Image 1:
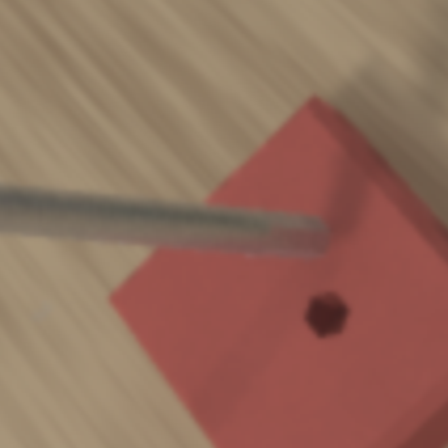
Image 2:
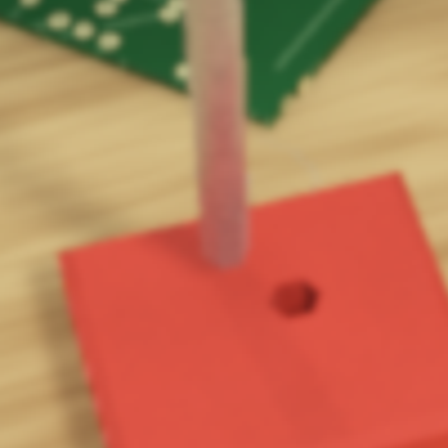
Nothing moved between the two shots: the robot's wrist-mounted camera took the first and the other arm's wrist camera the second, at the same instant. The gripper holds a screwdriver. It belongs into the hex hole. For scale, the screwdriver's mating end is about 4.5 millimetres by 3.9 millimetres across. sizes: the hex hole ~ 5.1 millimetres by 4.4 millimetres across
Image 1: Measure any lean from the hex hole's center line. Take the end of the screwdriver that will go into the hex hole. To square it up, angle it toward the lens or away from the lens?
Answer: Away from the lens
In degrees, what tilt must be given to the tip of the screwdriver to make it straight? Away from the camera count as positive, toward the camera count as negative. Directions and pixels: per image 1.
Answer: +5.9°
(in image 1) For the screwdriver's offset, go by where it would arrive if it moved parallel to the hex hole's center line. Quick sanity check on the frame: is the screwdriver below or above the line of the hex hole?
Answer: Above
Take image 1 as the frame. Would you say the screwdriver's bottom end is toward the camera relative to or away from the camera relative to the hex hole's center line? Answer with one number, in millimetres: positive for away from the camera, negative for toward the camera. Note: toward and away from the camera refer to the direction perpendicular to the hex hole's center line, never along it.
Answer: 3.1
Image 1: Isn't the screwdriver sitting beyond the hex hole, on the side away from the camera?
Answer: Yes
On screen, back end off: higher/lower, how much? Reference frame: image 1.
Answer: Lower, 15.2°
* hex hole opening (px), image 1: (326, 314)
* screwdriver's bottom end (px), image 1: (315, 237)
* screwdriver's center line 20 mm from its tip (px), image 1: (184, 225)
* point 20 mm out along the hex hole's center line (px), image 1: (233, 264)
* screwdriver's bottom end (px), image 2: (225, 250)
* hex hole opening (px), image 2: (294, 298)
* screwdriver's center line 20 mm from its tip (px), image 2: (220, 147)
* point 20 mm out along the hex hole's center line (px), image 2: (277, 147)
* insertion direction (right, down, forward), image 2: [-0.01, 0.70, 0.71]
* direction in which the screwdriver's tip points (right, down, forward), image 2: [-0.10, 0.48, 0.87]
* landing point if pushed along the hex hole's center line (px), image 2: (229, 274)
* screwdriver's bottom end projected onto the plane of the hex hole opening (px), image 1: (330, 246)
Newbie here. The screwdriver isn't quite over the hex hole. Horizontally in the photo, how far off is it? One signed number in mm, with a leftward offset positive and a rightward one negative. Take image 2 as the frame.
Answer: +5.7 mm
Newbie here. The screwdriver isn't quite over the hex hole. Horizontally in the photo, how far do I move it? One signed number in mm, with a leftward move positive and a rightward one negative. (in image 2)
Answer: -5.7 mm
